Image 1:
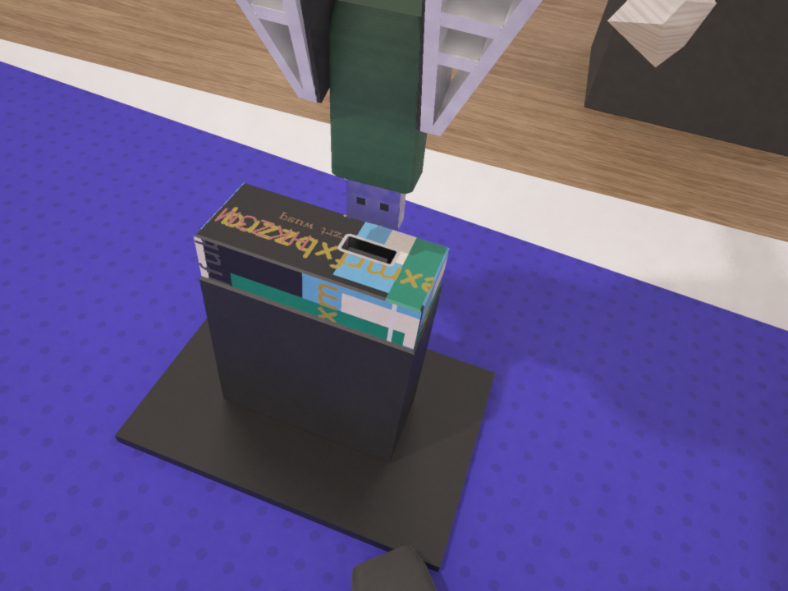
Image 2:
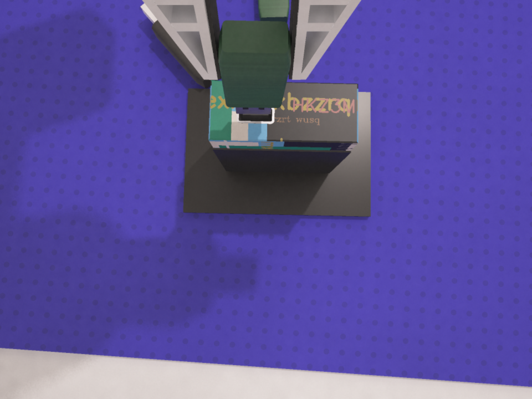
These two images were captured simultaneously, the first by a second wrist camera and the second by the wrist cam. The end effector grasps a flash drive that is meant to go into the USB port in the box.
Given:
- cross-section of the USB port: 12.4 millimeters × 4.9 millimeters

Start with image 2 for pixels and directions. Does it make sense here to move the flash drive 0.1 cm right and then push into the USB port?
No. Swing the flash drive's back end 3 degrees left, pivoting on its leading end. Then make that move, and guide it straight in.
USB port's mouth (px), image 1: (369,250)
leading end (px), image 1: (375,218)
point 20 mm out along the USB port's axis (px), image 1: (376,180)
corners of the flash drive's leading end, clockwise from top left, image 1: (353,205), (403,218), (397,231), (346,217)
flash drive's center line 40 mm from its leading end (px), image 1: (383,38)
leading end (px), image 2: (253,107)
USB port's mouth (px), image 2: (255,114)
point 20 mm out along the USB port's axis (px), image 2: (253,95)
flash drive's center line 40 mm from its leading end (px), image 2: (254,50)
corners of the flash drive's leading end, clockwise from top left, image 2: (236,101), (270,101), (270,114), (235,114)
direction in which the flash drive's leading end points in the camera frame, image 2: [-0.04, 0.11, 0.99]
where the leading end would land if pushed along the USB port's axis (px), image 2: (254,116)
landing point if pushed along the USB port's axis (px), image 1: (371,249)
